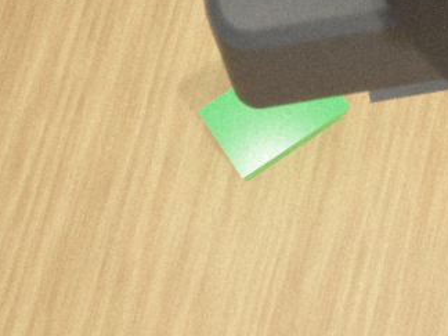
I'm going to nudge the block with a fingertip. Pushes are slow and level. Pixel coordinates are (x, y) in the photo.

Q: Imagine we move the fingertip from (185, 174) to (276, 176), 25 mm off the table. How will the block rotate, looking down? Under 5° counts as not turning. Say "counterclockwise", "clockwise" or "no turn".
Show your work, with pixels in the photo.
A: In the photo, it goes mostly right.
The center of mass is at (274, 114).
The push's line passes below the center of mass.
Pushing right, below the center of mass, turns it counterclockwise.
Answer: counterclockwise
